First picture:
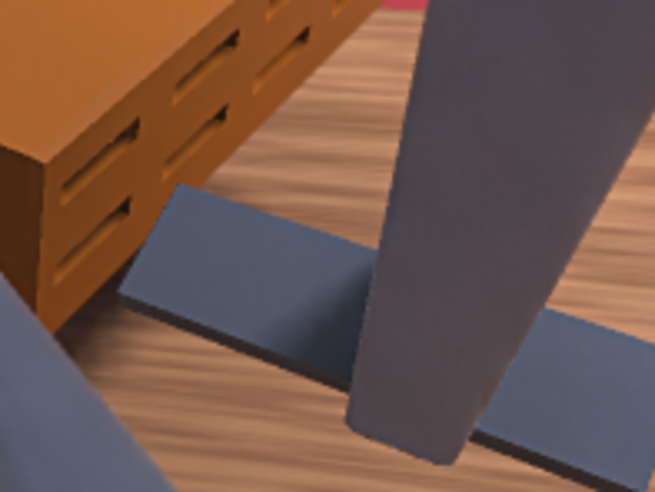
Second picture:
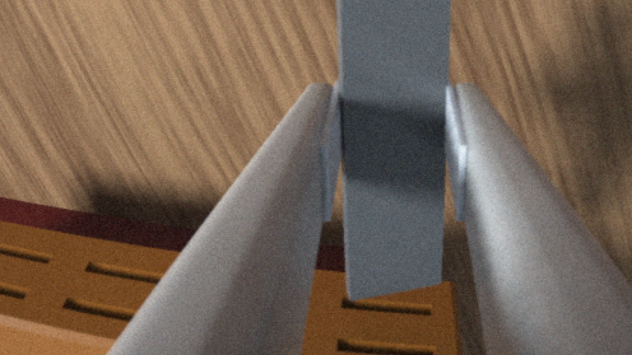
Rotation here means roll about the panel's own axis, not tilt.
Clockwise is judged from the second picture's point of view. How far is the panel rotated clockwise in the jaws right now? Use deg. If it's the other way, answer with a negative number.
-18
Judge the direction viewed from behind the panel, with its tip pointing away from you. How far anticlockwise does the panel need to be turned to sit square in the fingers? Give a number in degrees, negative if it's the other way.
-18
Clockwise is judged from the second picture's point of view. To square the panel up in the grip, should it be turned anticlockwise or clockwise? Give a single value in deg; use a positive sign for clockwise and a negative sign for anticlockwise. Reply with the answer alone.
18
